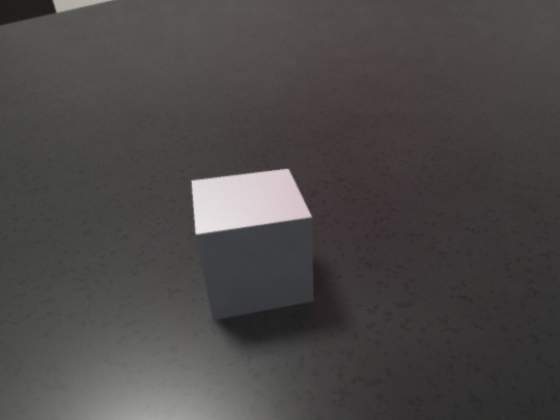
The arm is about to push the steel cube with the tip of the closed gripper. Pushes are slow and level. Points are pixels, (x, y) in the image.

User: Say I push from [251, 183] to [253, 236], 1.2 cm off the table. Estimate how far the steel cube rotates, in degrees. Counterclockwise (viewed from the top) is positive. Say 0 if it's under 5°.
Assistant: 0
